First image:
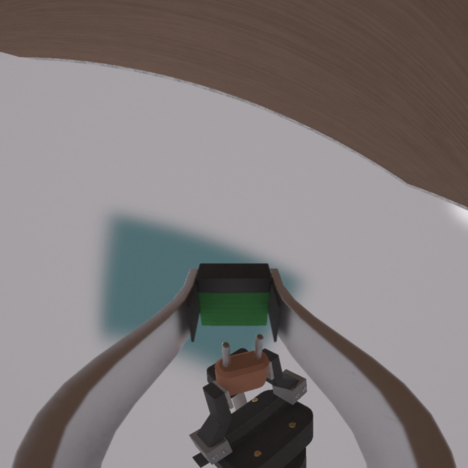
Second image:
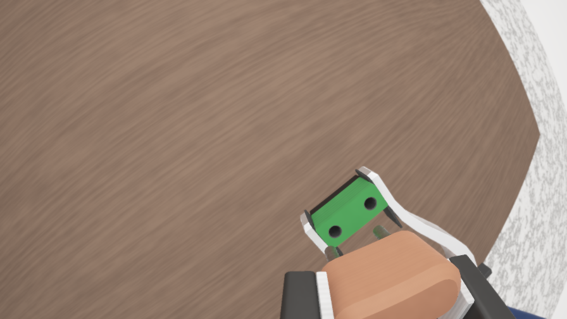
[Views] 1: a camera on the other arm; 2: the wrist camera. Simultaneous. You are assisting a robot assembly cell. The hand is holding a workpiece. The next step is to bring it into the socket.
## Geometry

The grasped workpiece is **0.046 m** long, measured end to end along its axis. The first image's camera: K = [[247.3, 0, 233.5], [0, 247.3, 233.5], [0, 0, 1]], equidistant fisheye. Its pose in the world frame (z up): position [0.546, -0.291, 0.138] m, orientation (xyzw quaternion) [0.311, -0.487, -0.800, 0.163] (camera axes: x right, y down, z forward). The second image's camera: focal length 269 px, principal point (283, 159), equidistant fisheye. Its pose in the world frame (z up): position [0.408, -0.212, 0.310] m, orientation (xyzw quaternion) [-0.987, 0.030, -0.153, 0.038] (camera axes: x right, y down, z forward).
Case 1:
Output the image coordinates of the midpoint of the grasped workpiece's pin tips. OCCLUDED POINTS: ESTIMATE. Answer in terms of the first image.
(243, 340)

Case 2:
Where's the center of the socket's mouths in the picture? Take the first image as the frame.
(233, 317)

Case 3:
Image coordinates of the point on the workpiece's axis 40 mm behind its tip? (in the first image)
(241, 379)

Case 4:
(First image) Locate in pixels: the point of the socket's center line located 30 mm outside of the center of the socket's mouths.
(233, 354)

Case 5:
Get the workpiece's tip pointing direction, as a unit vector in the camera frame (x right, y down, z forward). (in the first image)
[0.00, -0.92, -0.40]

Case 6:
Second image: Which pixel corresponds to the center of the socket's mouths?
(352, 217)

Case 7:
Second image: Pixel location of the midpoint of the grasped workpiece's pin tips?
(354, 240)

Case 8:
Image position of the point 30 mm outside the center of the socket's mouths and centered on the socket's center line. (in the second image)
(376, 246)

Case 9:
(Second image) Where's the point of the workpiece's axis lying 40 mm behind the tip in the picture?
(395, 303)

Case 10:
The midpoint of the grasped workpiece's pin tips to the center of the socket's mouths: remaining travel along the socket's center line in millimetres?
16.9 mm

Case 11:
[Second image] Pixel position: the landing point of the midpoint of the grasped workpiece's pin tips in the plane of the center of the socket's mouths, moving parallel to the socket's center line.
(344, 225)

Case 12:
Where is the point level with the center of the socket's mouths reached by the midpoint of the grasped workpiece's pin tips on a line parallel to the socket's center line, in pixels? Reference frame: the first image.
(243, 317)

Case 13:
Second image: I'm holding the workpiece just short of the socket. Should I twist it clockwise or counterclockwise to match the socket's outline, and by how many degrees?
Counterclockwise, 17 degrees.

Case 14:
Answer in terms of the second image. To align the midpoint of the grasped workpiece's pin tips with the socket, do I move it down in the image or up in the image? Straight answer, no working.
up

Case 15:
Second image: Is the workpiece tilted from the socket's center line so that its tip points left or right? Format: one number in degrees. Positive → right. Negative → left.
0

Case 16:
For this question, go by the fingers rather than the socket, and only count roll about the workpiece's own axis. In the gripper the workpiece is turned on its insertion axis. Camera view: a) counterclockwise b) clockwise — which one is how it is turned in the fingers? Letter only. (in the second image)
a

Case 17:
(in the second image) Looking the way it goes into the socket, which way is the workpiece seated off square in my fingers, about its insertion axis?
Counterclockwise

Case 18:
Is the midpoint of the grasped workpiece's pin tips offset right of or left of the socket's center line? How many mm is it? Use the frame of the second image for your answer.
left, 3.6 mm

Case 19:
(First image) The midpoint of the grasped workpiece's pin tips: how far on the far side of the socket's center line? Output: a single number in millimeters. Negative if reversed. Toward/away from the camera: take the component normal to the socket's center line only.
-0.1
